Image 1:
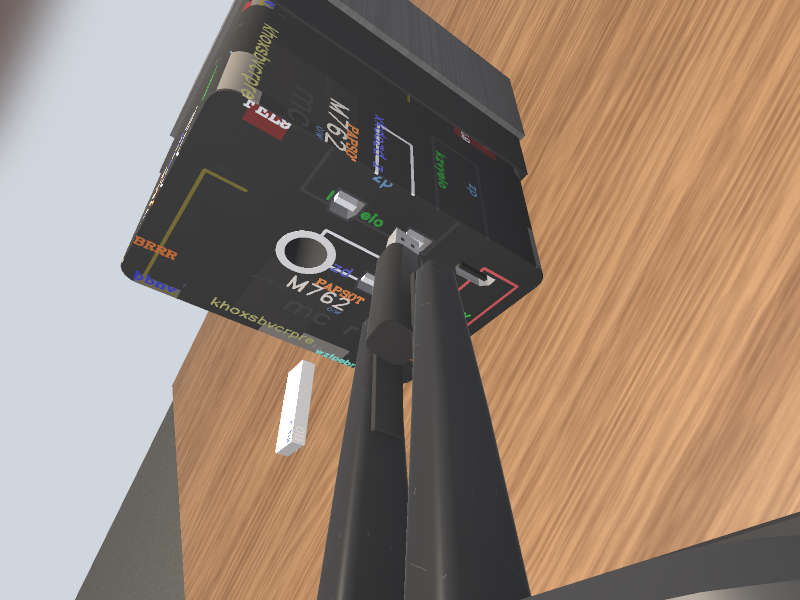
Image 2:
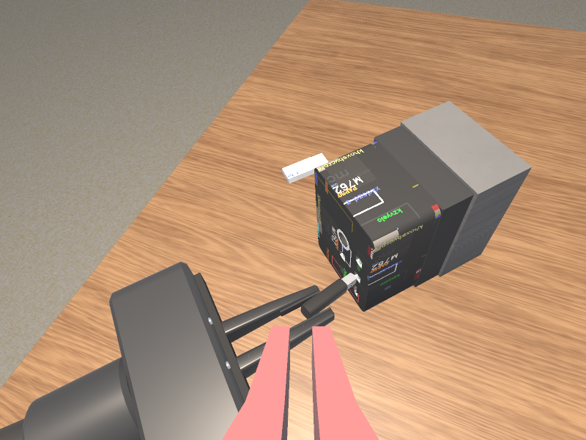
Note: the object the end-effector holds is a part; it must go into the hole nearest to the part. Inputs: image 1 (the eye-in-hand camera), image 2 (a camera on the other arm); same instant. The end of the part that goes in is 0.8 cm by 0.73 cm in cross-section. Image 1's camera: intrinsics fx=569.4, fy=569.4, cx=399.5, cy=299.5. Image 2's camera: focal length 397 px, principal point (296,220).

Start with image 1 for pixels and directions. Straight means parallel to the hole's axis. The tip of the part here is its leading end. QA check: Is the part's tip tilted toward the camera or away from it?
The tip is tilted 18° away from the camera.
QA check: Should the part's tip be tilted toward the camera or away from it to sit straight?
The tip should be tilted 18° toward the camera.
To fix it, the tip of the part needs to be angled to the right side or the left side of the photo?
It needs to be angled to the left side.
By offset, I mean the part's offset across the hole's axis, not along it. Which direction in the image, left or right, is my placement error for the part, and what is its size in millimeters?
Left, 3.8 mm
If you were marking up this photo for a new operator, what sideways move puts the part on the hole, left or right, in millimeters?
Right, 3.8 mm
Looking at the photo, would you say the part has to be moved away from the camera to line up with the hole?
Yes
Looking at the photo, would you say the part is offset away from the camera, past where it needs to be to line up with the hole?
No
